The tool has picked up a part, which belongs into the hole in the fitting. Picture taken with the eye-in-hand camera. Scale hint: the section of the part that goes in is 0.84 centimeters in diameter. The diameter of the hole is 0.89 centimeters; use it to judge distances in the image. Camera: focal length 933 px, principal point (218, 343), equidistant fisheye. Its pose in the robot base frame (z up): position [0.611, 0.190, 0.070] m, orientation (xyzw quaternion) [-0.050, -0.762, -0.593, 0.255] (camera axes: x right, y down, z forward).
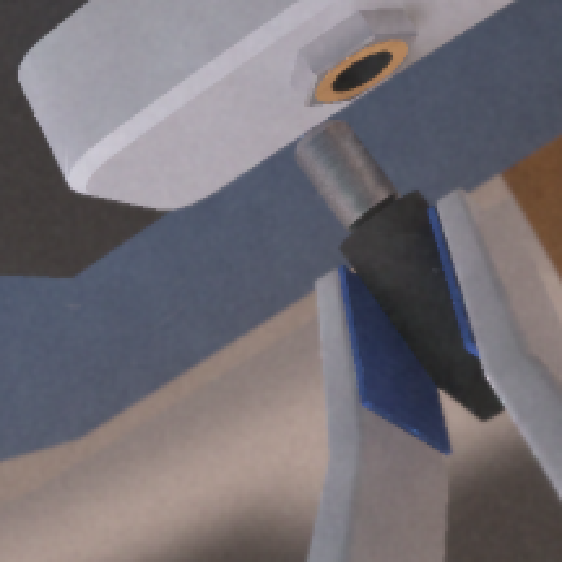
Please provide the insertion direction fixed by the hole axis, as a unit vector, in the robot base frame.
[0.00, 0.00, -1.00]
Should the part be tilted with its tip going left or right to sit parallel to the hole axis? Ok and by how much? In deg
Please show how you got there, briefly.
Tip at (315, 133)
30 mm back along its center line: (452, 321)
If it were straight, that would be at (428, 335)
The difference has a component of 27.1 px right
At about 7.92 px/mm, that's 27.1 / 7.92 = 3.4 mm
Its tail end leans asin(3.4 / 30) = 7° that way, so its tip points left
Answer: right, 7°
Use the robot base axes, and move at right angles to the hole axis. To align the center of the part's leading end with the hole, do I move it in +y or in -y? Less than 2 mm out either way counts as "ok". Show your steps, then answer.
Move right ≈ 9.2 mm, along [-0.83, -0.55, 0.00]
Move away from the camera ≈ -5.2 mm, along [-0.55, 0.83, 0.00]
y: 9.2 × -0.55 + -5.2 × 0.83 = -9.4 mm
Answer: -y
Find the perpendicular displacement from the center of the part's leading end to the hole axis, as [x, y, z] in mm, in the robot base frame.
[-4.9, -9.4, 0.0]
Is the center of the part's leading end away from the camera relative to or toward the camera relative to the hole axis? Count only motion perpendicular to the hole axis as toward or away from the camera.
away
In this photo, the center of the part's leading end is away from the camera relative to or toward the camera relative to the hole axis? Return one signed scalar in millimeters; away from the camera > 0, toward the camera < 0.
5.2
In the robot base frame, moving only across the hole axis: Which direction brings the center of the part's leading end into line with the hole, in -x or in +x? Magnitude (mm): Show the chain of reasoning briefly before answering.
Move right ≈ 9.2 mm, along [-0.83, -0.55, 0.00]
Move away from the camera ≈ -5.2 mm, along [-0.55, 0.83, 0.00]
x: 9.2 × -0.83 + -5.2 × -0.55 = -4.8 mm
Answer: -x, 4.8 mm
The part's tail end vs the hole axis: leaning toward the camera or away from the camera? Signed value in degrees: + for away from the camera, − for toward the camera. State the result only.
5
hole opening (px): (362, 71)
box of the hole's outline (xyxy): [331, 50, 392, 92]
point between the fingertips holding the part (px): (425, 269)
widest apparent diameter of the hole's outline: 70 px
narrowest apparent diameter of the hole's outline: 24 px
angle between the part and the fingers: 43°
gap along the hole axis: 2.2 mm
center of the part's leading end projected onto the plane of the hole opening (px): (306, 119)
